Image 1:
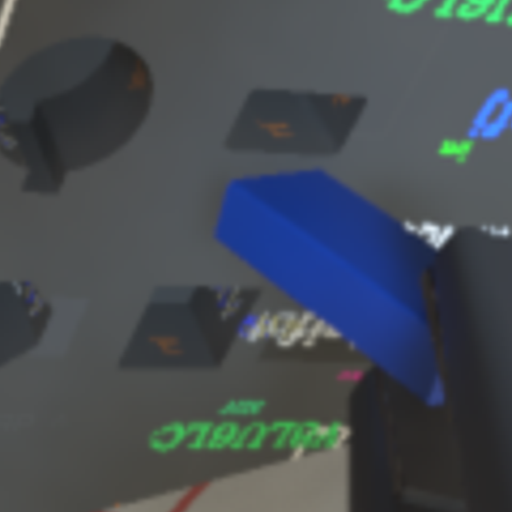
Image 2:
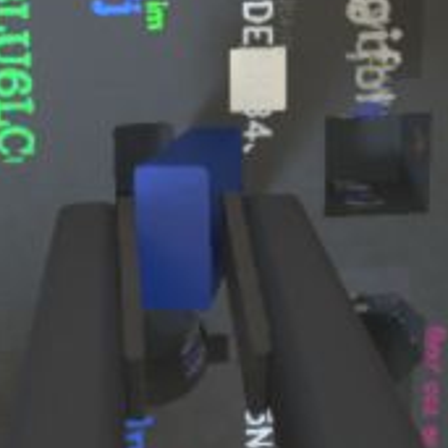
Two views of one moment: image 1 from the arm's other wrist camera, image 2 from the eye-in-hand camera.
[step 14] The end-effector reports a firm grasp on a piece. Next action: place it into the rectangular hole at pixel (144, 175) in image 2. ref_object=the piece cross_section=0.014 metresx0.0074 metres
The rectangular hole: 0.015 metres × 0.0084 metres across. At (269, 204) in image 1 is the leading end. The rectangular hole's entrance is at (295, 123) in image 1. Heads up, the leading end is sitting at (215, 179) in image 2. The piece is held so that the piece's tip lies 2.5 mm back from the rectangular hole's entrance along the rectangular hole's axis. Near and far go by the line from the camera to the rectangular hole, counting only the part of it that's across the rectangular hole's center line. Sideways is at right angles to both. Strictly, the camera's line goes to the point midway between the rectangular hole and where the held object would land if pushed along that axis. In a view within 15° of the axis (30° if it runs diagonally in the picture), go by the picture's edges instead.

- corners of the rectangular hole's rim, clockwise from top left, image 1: (250, 87), (370, 97), (337, 157), (220, 149)
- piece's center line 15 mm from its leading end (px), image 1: (357, 267)
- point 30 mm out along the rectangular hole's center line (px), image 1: (408, 321)
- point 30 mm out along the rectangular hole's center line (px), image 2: (163, 283)
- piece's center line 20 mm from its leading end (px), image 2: (193, 209)
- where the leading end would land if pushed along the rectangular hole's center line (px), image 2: (212, 172)
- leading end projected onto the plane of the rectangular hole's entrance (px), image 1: (261, 188)
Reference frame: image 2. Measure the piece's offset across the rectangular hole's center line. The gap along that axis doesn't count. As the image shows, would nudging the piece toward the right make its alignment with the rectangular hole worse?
Yes
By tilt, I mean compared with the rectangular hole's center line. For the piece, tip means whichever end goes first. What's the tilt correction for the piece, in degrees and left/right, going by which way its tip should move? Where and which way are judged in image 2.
11.4° left
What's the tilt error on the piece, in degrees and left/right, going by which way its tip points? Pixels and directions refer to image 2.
11.4° right
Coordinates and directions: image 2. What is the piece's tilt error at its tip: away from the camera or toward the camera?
The tip is off by 16.1° away from the camera.
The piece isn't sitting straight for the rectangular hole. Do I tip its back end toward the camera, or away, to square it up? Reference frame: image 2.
Away
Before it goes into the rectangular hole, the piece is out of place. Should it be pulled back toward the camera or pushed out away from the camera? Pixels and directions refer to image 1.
Pulled back
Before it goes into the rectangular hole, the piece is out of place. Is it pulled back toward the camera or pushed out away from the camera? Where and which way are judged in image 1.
Pushed out
